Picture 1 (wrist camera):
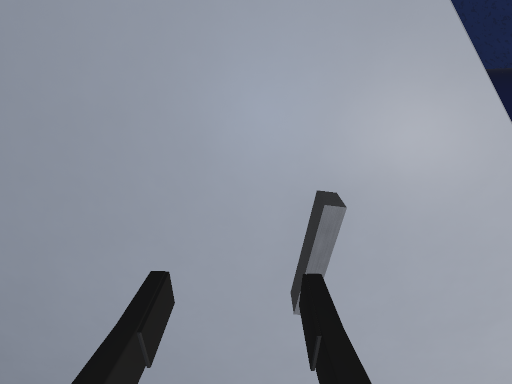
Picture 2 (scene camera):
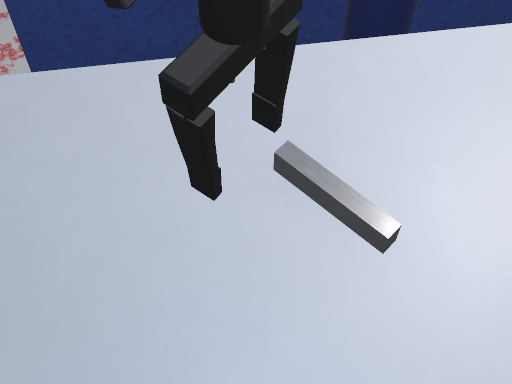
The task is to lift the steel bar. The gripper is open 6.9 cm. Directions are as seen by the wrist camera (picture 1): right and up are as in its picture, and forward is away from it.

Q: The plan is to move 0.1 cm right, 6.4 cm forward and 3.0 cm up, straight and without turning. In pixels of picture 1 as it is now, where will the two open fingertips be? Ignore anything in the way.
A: (200, 219) and (286, 220)

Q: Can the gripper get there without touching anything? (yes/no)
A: yes
